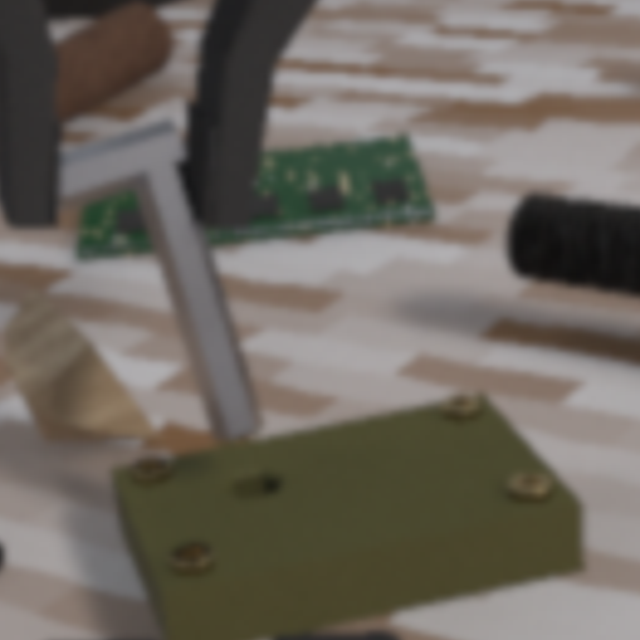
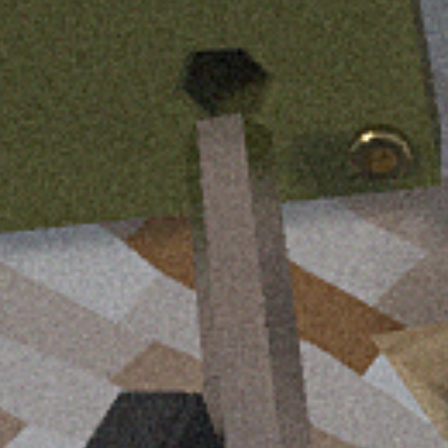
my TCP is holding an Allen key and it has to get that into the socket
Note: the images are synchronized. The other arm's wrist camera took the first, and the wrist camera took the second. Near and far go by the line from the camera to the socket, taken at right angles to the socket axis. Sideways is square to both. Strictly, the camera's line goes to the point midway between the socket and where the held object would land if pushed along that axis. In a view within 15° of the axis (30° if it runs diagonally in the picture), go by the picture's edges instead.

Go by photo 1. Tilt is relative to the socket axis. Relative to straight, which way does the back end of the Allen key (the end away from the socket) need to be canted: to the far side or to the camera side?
Camera side
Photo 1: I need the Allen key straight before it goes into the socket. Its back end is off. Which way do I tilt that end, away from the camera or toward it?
Toward the camera.
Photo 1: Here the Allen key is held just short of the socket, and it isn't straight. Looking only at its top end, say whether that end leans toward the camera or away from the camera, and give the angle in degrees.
Away from the camera, 16°
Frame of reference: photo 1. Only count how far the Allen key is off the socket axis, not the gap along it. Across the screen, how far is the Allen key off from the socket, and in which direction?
1.0 mm to the left
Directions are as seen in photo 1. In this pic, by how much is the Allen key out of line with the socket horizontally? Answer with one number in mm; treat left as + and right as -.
+1.0 mm
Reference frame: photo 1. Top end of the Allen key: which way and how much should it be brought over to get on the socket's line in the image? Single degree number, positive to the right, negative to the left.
10°
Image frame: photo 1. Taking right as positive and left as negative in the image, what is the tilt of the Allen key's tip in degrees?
10°
